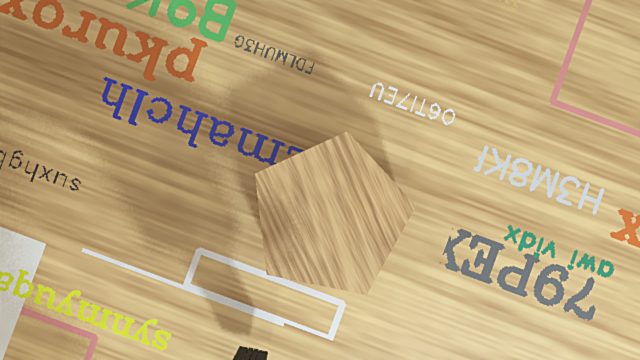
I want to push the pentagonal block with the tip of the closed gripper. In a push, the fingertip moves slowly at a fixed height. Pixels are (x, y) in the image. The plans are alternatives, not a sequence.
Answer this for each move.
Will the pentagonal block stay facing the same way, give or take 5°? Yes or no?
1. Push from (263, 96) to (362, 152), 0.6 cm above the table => No
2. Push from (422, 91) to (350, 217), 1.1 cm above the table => No
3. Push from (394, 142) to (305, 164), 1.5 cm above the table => No
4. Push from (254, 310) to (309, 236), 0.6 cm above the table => Yes
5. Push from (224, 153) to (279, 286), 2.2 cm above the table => No
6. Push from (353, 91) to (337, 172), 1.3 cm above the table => Yes
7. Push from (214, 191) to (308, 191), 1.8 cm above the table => No
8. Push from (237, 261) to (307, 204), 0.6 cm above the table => No
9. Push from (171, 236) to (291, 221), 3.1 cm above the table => Yes
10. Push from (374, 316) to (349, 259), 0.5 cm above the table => Yes
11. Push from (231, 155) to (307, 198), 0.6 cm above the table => Yes
